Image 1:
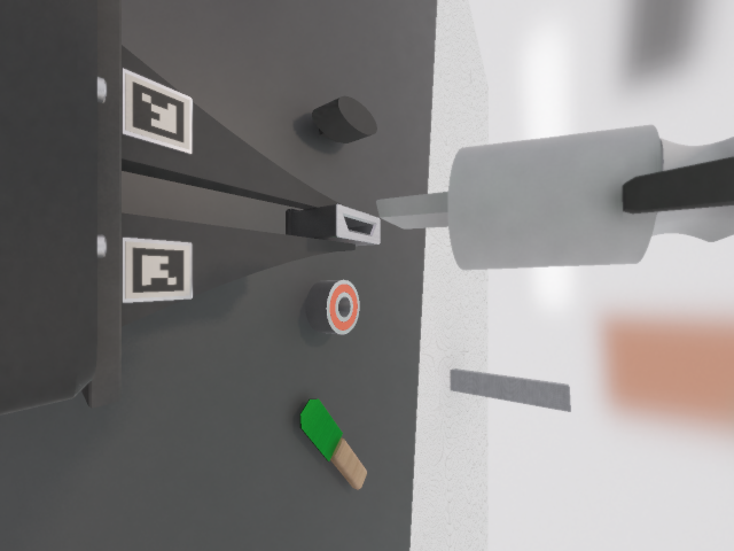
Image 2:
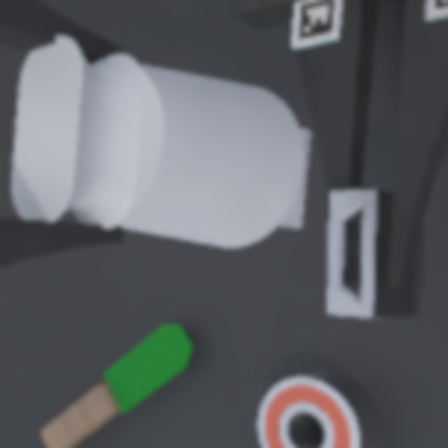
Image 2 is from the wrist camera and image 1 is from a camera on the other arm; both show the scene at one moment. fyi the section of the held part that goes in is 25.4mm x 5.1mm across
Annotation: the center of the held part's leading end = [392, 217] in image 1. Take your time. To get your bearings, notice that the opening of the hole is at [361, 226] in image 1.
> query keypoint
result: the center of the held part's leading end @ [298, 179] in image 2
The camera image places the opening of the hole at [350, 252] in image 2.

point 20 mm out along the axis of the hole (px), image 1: [399, 222]
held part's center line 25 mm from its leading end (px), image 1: [460, 211]
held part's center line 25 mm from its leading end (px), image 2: [238, 168]
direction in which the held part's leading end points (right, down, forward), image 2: [0.73, 0.04, 0.68]
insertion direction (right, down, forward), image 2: [0.70, 0.03, 0.72]
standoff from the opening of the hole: 26.2 mm
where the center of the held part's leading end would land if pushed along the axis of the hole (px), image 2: [345, 188]
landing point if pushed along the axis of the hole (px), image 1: [336, 223]
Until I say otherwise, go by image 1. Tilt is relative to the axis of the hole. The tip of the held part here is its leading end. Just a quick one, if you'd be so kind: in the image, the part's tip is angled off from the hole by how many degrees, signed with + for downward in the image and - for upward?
-2°
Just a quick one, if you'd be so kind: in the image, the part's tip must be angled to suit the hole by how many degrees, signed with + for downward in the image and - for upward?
+2°
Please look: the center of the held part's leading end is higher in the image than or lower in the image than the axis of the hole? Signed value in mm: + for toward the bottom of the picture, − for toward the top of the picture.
-2.3
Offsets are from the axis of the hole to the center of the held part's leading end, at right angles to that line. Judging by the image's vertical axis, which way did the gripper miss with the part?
Up
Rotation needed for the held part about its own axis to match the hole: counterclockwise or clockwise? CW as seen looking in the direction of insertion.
counterclockwise
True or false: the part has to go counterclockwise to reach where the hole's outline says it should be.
True.
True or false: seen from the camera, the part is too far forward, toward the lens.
True
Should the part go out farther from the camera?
Yes
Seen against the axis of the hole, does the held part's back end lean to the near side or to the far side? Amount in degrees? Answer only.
near side, 1°
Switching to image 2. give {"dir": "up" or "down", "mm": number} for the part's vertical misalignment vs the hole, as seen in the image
{"dir": "up", "mm": 18.0}
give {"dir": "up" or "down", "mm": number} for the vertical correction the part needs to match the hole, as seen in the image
{"dir": "down", "mm": 18.0}
